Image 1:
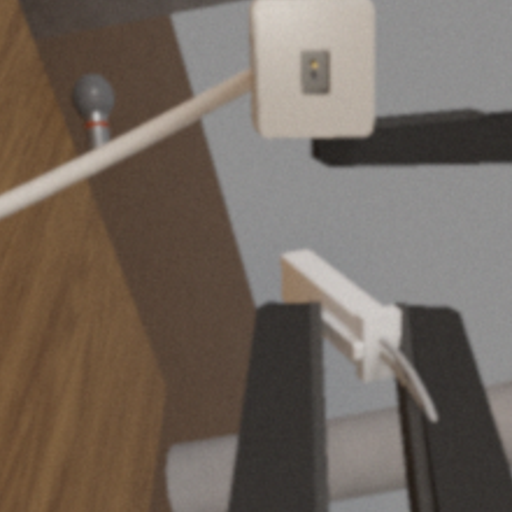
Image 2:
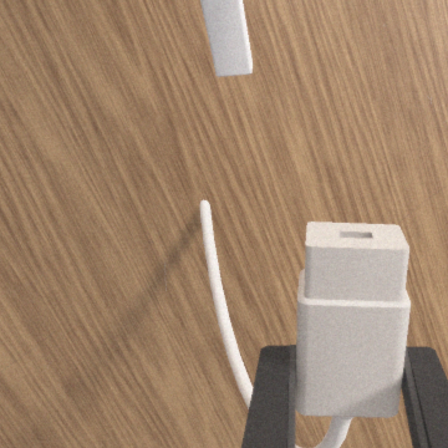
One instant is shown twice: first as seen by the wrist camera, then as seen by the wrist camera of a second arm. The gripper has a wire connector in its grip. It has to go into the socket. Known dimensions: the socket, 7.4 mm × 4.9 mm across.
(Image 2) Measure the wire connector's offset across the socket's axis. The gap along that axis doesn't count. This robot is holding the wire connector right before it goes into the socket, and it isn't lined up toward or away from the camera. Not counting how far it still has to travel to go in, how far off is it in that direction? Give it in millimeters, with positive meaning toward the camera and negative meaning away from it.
-5 mm

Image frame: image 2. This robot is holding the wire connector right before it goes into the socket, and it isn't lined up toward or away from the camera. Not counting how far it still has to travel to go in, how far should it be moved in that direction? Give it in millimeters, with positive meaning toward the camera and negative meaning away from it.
+5 mm

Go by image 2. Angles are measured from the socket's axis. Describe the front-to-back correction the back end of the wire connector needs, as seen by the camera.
Leaning away from the camera

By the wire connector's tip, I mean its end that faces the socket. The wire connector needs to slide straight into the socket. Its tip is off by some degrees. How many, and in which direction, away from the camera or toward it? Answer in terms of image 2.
22 degrees, away from the camera.

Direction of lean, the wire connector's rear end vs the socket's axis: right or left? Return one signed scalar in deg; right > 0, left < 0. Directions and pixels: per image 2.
-7

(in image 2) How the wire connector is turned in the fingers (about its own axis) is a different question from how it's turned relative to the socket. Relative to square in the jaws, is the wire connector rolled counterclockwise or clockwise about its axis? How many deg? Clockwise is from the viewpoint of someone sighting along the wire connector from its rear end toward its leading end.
4 deg counterclockwise
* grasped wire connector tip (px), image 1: [295, 274]
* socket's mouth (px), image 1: [315, 72]
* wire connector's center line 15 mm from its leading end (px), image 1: [341, 313]
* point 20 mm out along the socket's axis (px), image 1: [321, 83]
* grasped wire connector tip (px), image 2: [234, 71]
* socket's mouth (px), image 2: [355, 234]
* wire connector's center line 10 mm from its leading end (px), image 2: [224, 16]
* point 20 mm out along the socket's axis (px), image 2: [361, 137]
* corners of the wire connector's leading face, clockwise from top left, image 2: [218, 67], [253, 64], [252, 74], [216, 77]
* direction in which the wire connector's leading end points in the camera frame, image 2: [0.06, 0.66, 0.75]
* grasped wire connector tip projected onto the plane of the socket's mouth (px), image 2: [239, 224]
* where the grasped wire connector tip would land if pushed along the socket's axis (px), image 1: [290, 225]

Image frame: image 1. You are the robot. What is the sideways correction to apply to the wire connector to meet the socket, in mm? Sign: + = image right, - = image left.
+4 mm

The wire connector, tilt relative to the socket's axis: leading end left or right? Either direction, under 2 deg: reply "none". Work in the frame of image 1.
left

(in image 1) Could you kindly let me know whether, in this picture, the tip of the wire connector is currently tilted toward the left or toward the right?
The tip is tilted toward the left.
